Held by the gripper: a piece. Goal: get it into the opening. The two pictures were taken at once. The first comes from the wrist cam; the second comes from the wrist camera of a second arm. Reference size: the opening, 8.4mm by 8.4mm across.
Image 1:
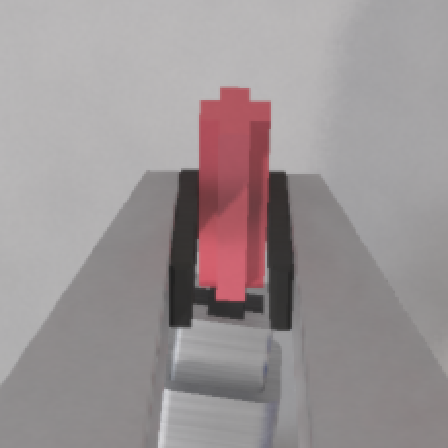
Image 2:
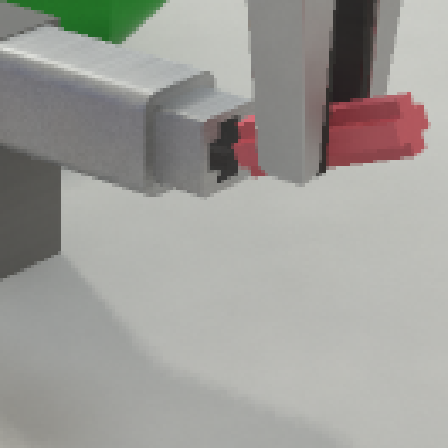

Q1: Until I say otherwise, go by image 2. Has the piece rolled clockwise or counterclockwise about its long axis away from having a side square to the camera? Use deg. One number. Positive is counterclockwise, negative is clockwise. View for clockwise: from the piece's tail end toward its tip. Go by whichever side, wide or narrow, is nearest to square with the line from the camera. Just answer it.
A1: 15
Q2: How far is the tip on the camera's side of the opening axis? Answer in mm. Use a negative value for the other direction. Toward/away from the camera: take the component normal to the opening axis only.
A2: 0.6
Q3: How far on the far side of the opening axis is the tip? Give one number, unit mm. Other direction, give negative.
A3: -0.6
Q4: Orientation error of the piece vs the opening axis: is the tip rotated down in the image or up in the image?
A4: Down
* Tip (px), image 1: [231, 276]
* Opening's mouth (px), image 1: [227, 299]
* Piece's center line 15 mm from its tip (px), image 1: [233, 178]
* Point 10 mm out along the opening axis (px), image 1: [238, 220]
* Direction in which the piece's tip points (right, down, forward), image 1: [-0.01, 0.80, 0.60]
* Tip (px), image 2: [250, 147]
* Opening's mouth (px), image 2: [228, 149]
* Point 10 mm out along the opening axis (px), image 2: [290, 168]
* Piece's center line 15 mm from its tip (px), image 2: [347, 133]
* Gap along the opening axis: 3.7 mm
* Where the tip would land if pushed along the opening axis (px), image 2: [228, 140]
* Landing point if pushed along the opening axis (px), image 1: [227, 305]
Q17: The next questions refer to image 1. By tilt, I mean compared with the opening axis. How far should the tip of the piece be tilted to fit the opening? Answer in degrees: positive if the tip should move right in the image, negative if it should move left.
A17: -5°
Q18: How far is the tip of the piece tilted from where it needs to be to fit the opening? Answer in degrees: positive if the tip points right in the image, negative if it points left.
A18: +5°
